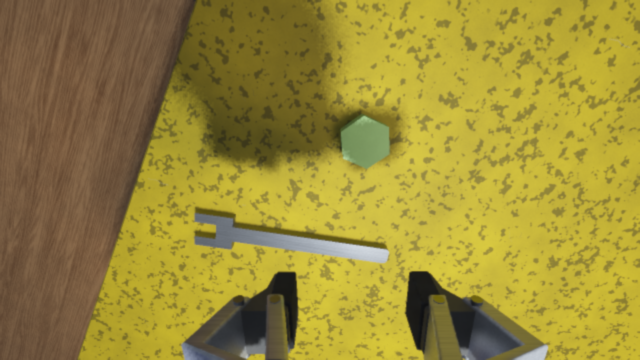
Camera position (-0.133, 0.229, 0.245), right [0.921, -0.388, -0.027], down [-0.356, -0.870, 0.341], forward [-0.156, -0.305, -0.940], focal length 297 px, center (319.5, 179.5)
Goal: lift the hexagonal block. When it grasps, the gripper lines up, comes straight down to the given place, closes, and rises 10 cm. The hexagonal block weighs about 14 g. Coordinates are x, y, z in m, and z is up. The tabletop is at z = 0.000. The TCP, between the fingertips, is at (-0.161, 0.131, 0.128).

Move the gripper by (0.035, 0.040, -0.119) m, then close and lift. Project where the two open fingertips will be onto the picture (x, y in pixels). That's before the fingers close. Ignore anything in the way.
(330, 139) and (396, 138)

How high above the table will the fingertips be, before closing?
0.008 m

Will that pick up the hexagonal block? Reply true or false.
true

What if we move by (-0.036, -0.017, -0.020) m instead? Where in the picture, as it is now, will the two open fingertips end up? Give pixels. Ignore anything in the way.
(258, 309) and (348, 310)
